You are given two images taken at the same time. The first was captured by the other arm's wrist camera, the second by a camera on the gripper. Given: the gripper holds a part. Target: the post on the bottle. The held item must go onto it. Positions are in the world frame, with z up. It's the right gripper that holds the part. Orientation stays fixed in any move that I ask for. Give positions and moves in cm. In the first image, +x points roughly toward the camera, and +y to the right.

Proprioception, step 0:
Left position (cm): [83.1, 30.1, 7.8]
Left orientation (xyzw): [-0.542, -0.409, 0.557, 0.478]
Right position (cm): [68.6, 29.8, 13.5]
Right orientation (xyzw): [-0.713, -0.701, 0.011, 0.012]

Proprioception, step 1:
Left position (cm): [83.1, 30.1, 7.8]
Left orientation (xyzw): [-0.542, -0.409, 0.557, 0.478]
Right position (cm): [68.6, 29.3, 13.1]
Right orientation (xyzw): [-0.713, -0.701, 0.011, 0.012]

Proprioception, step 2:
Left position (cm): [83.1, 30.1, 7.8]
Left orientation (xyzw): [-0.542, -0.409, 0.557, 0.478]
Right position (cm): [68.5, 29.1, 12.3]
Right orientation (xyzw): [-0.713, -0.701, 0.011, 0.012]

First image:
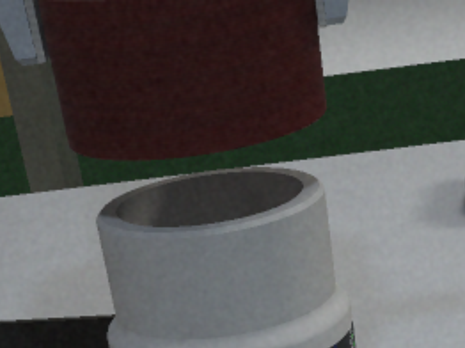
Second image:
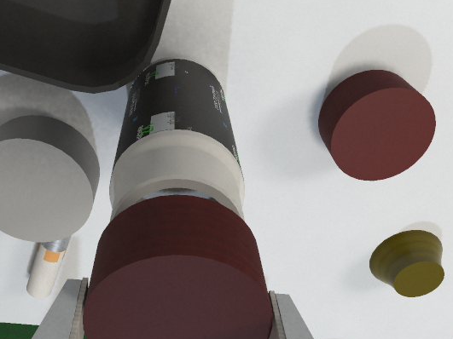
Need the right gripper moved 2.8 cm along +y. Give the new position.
[68.5, 31.9, 12.3]
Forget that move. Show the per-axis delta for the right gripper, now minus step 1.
[-0.1, -0.2, -0.8]
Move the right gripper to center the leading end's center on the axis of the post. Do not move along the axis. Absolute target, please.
[68.5, 29.1, 12.3]
